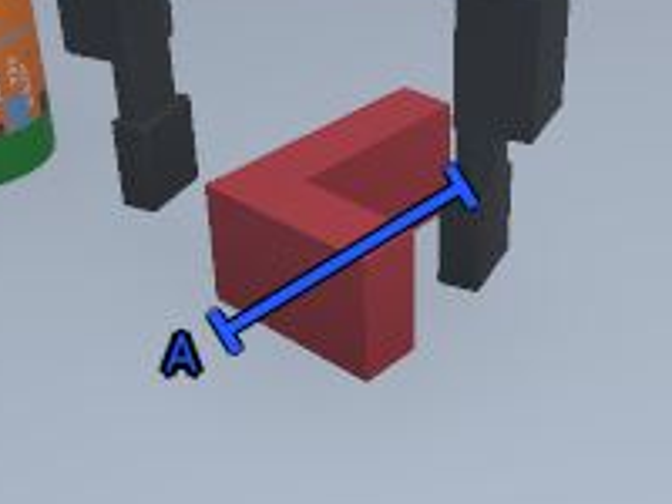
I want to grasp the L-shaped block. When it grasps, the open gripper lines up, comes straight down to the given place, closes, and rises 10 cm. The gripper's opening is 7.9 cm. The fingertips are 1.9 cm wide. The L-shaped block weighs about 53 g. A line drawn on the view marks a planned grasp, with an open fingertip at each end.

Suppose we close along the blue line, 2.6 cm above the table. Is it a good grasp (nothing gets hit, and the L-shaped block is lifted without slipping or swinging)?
Yes
